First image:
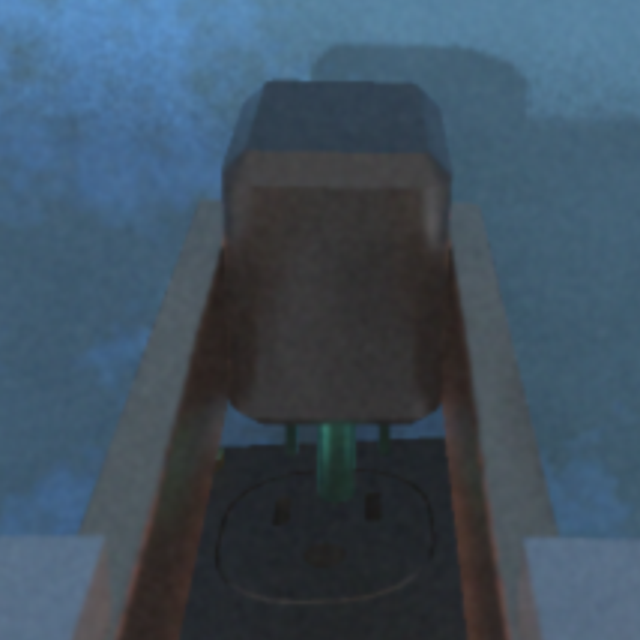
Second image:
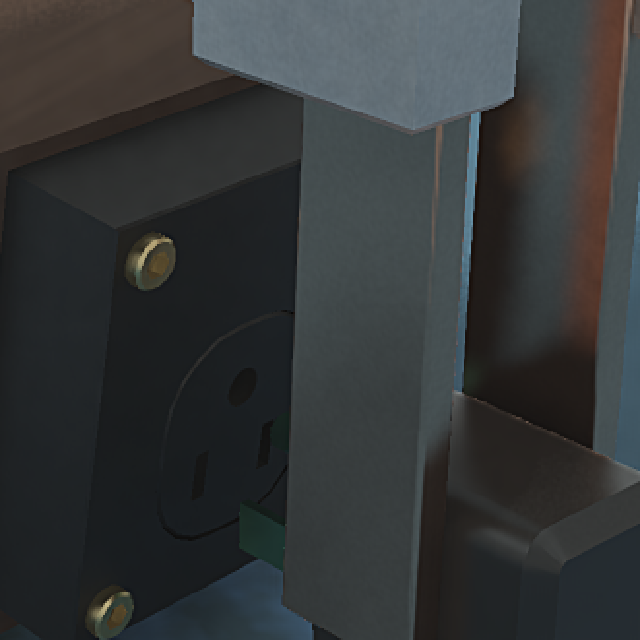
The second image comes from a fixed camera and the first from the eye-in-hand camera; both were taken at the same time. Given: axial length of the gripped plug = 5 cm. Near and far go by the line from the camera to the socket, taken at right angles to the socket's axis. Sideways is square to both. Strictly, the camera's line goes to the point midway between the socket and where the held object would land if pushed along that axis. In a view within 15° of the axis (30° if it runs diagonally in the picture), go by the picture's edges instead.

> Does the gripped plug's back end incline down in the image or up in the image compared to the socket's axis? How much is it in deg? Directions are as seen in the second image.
3 degrees up
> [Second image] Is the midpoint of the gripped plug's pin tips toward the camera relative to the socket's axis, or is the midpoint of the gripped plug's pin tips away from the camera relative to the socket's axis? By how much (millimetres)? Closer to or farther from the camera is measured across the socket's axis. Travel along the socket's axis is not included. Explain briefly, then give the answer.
The second image: leading end at [278, 470], socket at [237, 426]
The first image: leading end at [337, 466], socket at [326, 529]
Let g be the gap along the axis, d the offset away from the second image's camera, and s the offset downward in the second image
s ≈ 2.1 mm
In the second image it looks 7.1 mm out along the axis: 0.85 g + 0.52 d = 7.1
In the first image it looks 2.0 mm across the axis (right is positive): -0.74 d + 0.67 s = 2.0
Solving: g = 8.8 mm, d = -0.8 mm
=> 0.8 mm toward
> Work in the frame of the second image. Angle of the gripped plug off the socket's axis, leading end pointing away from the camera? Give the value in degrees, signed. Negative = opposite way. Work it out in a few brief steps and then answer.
If it were straight, the gripped plug would be seen about 60° from end-on
It's seen about 53° from end-on
Its back end leans 60 - 53 = 7° toward the camera, so its leading end points away from the camera
=> 7
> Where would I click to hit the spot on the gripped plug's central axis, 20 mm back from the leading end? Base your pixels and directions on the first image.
[338, 336]
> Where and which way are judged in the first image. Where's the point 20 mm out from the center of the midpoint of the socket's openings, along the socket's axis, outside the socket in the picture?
[318, 395]
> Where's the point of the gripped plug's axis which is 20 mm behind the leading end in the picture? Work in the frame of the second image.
[400, 532]
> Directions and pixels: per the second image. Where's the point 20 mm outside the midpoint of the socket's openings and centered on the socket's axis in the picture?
[359, 498]
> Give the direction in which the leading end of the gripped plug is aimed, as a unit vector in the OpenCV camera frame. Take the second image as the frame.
[-0.60, -0.24, 0.76]
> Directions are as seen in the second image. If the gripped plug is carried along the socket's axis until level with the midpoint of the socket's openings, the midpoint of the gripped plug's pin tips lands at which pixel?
[226, 439]
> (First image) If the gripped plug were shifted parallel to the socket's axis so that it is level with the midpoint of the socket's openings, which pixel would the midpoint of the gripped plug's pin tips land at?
[340, 523]
